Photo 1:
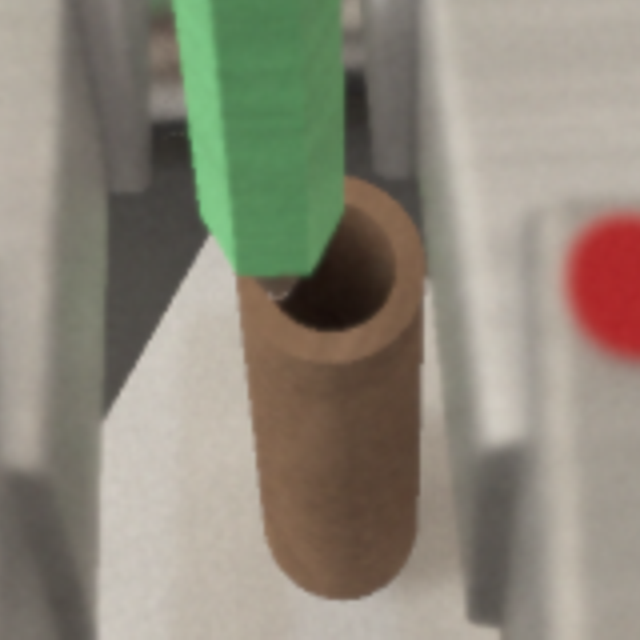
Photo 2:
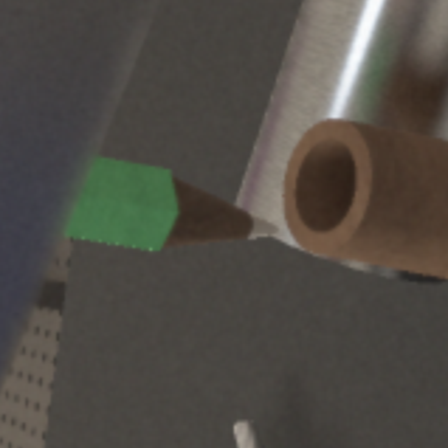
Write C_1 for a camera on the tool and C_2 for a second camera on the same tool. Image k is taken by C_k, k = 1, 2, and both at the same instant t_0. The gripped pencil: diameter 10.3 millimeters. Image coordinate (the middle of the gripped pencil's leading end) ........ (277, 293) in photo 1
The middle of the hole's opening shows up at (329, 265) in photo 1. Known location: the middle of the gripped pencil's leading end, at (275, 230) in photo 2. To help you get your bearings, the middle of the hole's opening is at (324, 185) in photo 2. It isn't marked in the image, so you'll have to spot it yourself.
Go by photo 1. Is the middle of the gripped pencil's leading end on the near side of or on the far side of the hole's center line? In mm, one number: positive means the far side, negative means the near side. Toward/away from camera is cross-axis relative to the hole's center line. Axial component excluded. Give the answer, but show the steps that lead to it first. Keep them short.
Photo 1: leading end at (277, 293), hole at (329, 265)
Photo 2: leading end at (275, 230), hole at (324, 185)
Let g be the gap along the axis, d the offset away from photo 1's camera, and s the offset to the right in photo 1
s ≈ -4.3 mm
In photo 1 it looks -1.9 mm out along the axis: 0.42 g + 0.91 d + 0.03 s = -1.9
In photo 2 it looks 4.0 mm out along the axis: 0.83 g + 0.51 d - 0.22 s = 4.0
Solving: g = 6.8 mm, d = -5.1 mm
So: -5.1
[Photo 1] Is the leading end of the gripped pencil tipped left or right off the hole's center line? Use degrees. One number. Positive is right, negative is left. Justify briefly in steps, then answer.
Leading end at (277, 293)
30 mm back along its center line: (266, 118)
If it were straight, that would be at (261, 96)
The difference has a component of 3.7 px right
At about 14.87 px/mm, that's 3.7 / 14.87 = 0.2 mm
Its back end leans asin(0.2 / 30) = 0° that way
So: 0
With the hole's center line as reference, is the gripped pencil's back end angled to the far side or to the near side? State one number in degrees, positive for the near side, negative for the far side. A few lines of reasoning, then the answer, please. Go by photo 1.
Leading end at (277, 293)
30 mm back along its center line: (266, 118)
If it were straight, that would be at (261, 96)
The difference has a component of 22.3 px to the near side
At about 13.74 px/mm, that's 22.3 / 13.74 = 1.6 mm
Its back end leans asin(1.6 / 30) = 3° that way, so its leading end points to the far side
So: 3
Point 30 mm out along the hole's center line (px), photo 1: (321, 75)
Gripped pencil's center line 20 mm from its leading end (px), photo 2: (109, 201)
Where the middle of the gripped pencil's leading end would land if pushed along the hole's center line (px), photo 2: (332, 241)
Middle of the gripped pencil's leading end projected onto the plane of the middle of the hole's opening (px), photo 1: (280, 331)
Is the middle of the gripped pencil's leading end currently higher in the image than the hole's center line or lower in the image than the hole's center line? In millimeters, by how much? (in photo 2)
Lower, 6.0 mm
